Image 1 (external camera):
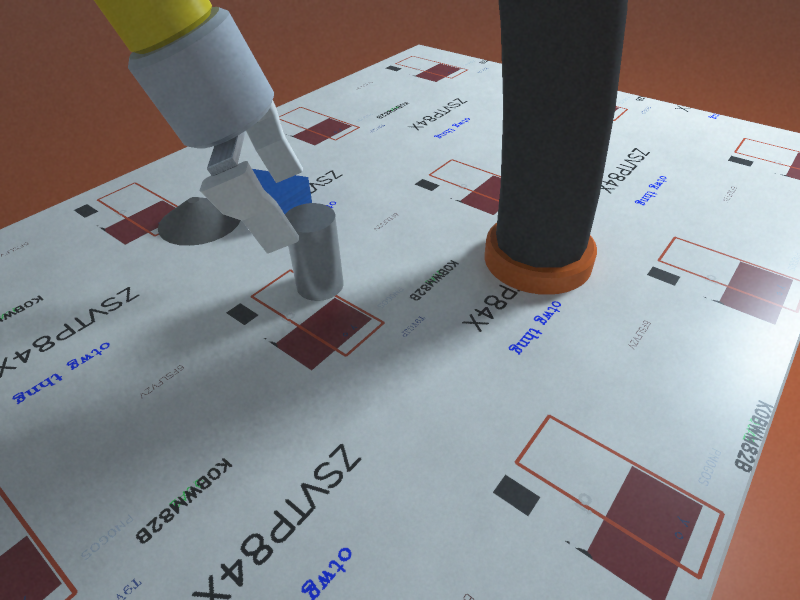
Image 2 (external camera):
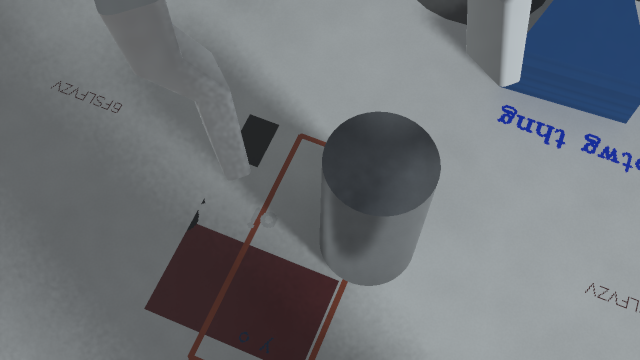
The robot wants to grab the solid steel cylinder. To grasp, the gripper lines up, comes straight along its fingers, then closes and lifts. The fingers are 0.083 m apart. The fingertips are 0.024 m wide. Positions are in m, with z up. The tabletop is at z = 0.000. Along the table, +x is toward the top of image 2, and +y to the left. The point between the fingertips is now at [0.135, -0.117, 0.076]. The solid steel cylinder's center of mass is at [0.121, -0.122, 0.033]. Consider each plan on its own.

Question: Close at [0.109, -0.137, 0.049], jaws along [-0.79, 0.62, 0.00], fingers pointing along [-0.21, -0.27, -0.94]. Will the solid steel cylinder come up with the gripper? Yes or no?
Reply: Yes

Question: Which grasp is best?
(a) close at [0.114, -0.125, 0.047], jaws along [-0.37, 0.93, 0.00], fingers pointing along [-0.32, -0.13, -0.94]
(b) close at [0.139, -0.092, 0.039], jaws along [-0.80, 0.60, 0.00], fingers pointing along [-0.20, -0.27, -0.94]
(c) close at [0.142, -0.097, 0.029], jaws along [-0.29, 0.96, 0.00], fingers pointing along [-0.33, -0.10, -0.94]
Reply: (a)

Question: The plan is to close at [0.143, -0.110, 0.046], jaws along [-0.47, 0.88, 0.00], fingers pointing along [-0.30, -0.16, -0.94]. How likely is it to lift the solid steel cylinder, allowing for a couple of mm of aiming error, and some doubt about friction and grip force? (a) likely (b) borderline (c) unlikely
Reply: c

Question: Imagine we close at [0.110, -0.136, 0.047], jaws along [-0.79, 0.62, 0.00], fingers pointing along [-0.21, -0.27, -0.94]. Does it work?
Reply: Yes

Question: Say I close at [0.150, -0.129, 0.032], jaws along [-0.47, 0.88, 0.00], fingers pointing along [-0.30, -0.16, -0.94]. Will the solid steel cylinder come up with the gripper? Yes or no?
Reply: No

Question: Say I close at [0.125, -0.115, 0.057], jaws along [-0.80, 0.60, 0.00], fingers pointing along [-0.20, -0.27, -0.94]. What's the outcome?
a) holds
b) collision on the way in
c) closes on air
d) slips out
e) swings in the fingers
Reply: a

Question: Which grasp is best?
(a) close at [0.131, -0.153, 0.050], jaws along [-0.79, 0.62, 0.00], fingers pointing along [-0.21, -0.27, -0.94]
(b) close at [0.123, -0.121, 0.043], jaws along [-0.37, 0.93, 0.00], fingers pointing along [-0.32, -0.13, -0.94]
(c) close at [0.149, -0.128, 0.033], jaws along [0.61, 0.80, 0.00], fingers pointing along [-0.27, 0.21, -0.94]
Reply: (b)

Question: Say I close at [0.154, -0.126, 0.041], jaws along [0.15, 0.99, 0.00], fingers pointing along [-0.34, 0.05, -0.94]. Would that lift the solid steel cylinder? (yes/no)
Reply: no
